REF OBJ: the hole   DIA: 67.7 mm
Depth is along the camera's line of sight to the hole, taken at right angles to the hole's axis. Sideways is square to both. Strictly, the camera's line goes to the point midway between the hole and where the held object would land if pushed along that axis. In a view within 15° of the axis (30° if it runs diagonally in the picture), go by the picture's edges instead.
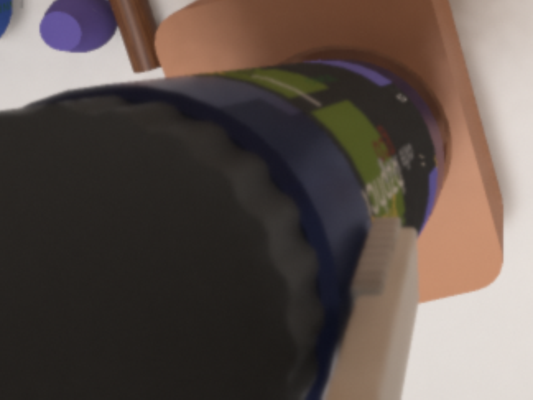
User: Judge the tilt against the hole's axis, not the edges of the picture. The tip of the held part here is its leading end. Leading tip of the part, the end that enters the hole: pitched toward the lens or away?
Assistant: Away
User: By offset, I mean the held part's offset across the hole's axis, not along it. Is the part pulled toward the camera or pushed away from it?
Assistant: pulled
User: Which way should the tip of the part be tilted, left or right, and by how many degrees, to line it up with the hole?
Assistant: Left, 9 degrees
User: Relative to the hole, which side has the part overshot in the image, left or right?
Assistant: Right
